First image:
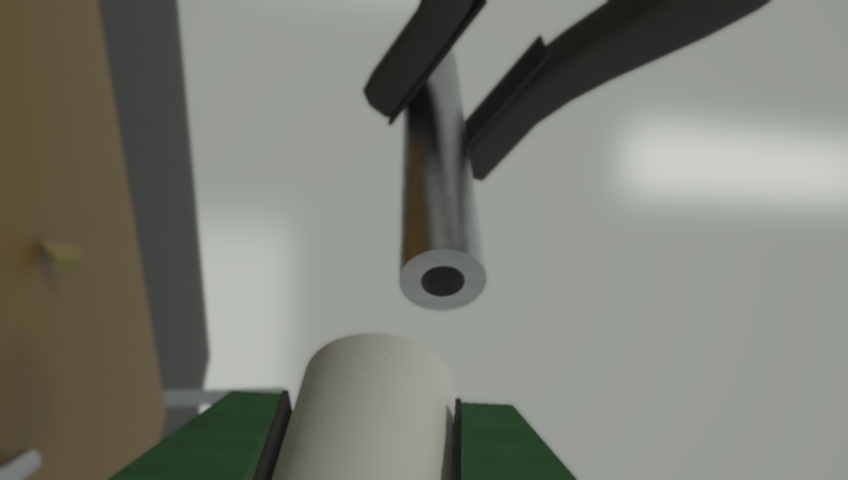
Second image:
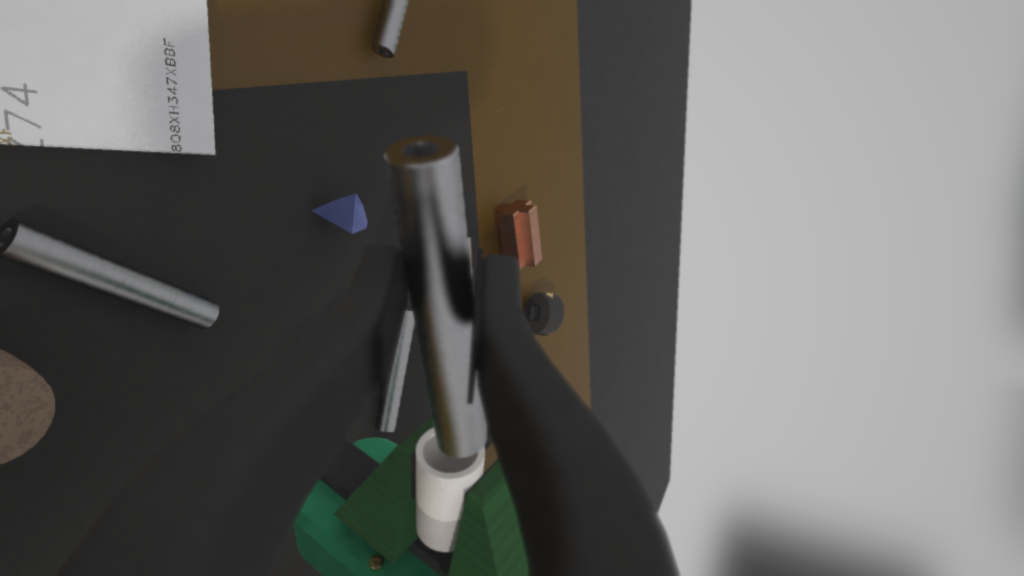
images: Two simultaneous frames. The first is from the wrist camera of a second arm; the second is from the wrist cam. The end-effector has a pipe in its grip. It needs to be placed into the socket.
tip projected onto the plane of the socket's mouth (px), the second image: (459, 476)
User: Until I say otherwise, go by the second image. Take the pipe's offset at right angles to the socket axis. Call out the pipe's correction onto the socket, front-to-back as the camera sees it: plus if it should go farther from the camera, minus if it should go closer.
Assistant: +8.7 mm
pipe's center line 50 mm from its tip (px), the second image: (438, 274)
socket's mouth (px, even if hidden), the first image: (379, 387)
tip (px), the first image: (442, 281)
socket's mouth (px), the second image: (450, 450)
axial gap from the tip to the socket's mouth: 15.6 mm
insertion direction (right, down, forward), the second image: [-0.09, 0.82, 0.56]
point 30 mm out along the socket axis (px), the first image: (400, 250)
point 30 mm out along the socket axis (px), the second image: (454, 369)
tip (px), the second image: (461, 436)
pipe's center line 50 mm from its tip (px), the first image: (433, 112)
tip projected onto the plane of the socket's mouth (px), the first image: (439, 362)
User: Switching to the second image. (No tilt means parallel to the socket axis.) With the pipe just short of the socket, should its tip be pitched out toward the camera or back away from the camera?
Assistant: Out toward the camera
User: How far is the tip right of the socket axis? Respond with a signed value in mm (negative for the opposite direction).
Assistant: 2.8
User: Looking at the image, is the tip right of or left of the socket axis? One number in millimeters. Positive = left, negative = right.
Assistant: -2.8
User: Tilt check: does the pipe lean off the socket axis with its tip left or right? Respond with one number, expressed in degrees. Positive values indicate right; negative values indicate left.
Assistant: 7
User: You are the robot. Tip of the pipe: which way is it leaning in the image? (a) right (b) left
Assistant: a
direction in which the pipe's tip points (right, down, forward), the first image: [0.02, 0.67, -0.74]
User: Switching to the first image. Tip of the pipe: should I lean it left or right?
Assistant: Left.
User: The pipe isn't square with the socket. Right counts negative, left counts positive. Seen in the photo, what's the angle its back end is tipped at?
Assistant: 5°
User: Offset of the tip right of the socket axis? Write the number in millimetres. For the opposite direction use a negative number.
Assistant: 7.1
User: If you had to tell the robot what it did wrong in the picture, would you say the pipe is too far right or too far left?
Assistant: I'd say it's too far right.
